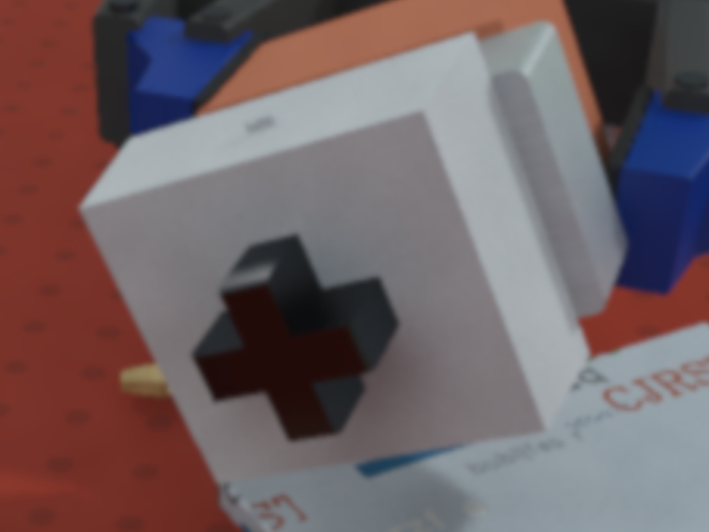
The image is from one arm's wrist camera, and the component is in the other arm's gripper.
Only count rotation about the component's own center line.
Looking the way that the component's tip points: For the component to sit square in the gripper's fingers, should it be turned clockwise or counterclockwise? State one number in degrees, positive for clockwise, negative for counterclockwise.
-25

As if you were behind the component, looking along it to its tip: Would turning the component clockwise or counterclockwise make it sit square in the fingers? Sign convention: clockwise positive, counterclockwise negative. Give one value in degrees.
-25

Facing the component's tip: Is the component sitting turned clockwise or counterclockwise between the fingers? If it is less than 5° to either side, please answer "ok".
counterclockwise

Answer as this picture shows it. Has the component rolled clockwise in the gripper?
no
